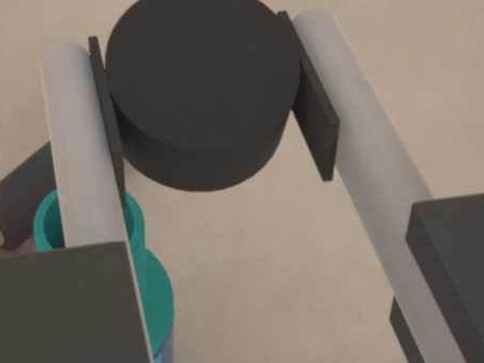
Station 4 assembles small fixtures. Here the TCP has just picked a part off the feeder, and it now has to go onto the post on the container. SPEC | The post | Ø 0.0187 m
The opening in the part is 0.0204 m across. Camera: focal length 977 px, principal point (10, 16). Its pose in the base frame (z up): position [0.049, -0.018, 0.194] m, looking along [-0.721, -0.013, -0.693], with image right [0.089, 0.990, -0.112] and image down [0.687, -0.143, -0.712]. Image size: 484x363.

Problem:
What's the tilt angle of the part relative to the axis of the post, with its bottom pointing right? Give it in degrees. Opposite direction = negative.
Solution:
-2

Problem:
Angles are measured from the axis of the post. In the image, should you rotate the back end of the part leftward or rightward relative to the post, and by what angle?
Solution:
Leftward, 2°

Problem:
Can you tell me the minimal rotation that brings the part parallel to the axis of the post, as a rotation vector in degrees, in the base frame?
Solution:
[-1, -14, 0]

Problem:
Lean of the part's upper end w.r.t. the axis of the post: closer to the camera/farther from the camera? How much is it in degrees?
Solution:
closer, 14 deg

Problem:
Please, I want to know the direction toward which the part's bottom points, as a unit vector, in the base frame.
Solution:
[-0.25, 0.01, -0.97]

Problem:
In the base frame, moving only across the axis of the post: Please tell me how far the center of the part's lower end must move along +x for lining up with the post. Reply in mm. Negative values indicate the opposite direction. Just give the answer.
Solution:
-7.9

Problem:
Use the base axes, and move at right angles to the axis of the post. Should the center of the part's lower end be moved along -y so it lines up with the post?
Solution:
yes

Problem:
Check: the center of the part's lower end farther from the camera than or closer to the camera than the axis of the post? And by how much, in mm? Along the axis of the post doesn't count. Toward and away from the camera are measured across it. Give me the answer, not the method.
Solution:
closer, 5.4 mm

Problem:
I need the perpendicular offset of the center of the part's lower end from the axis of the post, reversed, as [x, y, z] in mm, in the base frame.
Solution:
[-7.9, -15.5, 0.0]

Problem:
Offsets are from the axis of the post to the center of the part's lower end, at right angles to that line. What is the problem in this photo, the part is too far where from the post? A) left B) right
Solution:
B

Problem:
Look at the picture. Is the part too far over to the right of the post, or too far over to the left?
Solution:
right

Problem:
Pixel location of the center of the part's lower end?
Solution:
(194, 110)

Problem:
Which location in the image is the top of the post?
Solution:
(88, 223)

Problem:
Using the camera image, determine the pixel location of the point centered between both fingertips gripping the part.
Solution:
(186, 51)

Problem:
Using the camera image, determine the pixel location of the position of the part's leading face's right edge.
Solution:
(283, 108)

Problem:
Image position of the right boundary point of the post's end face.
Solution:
(144, 222)

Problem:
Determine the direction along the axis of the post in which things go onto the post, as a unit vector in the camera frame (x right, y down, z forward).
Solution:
[0.11, 0.71, 0.69]

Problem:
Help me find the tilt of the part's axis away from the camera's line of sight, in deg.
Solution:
26 deg

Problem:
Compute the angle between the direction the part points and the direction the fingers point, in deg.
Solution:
69 deg

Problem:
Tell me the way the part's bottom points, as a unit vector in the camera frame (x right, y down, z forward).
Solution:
[0.10, 0.52, 0.85]

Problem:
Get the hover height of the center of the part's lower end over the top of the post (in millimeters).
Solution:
35.3 mm

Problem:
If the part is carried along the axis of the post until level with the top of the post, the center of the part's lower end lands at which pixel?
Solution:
(190, 250)
